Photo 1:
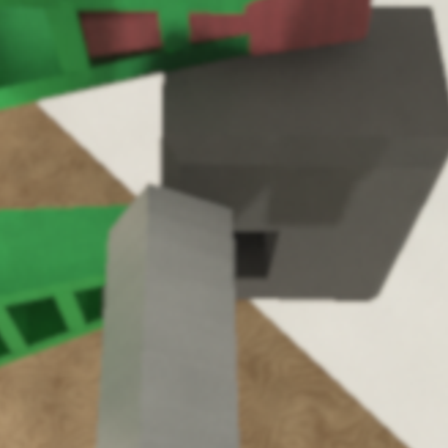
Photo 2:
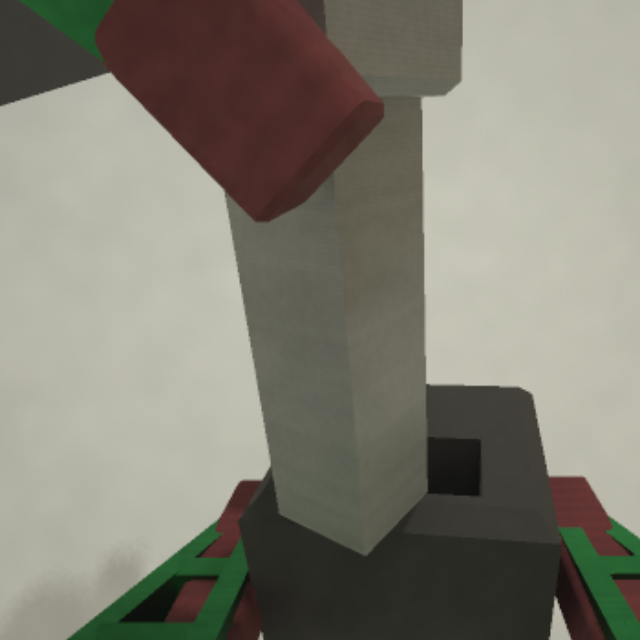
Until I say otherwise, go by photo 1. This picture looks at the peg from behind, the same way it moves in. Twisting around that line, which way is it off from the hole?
Clockwise.
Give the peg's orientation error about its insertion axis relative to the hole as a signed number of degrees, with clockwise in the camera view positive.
26°
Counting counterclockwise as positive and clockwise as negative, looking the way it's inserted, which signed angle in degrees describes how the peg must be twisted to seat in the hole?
26°
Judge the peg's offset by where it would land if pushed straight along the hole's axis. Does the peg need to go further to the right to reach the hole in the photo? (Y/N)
Y
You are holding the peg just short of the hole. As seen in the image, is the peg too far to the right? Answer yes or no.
No
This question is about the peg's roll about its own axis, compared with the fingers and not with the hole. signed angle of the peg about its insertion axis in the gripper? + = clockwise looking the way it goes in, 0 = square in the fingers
+28°
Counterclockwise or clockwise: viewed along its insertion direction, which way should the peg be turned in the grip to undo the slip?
It should be turned counterclockwise in the grip.
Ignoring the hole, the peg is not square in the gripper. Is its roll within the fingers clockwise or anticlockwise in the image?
Clockwise
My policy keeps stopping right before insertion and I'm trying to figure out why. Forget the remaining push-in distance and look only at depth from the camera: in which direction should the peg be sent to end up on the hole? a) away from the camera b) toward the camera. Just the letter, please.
a
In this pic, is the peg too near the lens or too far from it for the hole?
Too near
